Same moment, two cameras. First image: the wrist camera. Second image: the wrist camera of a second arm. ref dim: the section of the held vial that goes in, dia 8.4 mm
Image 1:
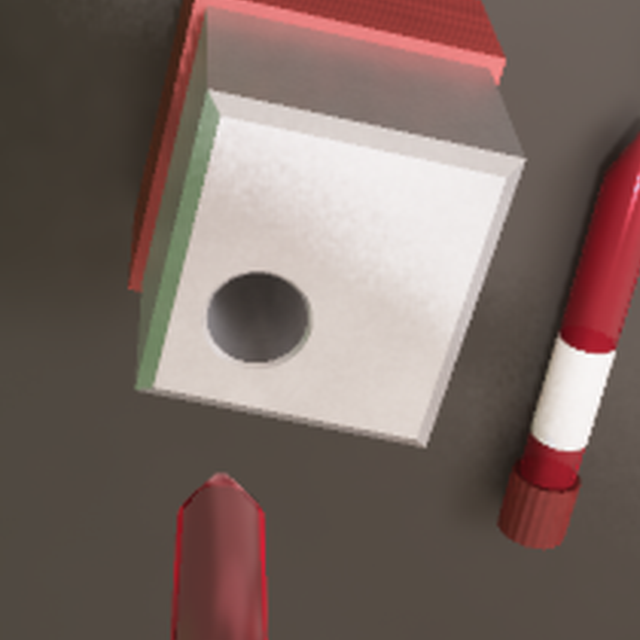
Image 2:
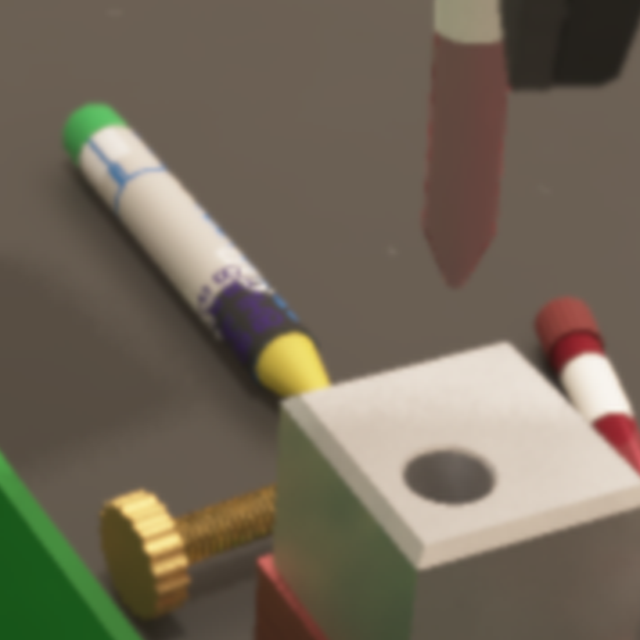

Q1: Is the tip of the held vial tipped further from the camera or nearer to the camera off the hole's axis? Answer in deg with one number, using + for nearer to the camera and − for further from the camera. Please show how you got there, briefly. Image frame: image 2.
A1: If it were straight, the held vial would be seen about 58° from end-on
It's seen about 58° from end-on
Its rear end leans 58 - 58 = 0°
Answer: 0
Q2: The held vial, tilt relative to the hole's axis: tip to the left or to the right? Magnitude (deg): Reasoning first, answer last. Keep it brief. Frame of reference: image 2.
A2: Tip at (455, 284)
30 mm back along its center line: (472, 49)
If it were straight, that would be at (480, 51)
The difference has a component of 8.8 px to the left
At about 9.28 px/mm, that's 8.8 / 9.28 = 0.9 mm
Its rear end leans asin(0.9 / 30) = 2° that way, so its tip points to the right
Answer: Right, 2 degrees
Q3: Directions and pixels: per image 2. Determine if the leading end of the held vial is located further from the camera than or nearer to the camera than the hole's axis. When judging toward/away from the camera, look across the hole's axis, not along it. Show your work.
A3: Image 2: tip at (455, 284), hole at (448, 474)
Image 1: tip at (221, 482), hole at (257, 320)
Let g be the gap along the axis, d the offset away from image 2's camera, and s the offset to the right in image 2
s ≈ -1.9 mm
In image 2 it looks 22.3 mm out along the axis: 0.79 g + 0.61 d = 22.3
In image 1 it looks 15.8 mm out along the axis: 0.47 g - 0.57 d + 0.68 s = 15.8
Solving: g = 31.4 mm, d = -4.1 mm
Answer: Nearer
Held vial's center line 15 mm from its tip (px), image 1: (220, 566)
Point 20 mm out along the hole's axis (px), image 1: (262, 410)
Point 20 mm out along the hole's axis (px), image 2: (463, 345)
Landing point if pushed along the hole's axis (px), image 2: (431, 493)
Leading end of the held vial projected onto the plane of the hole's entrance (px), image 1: (219, 333)
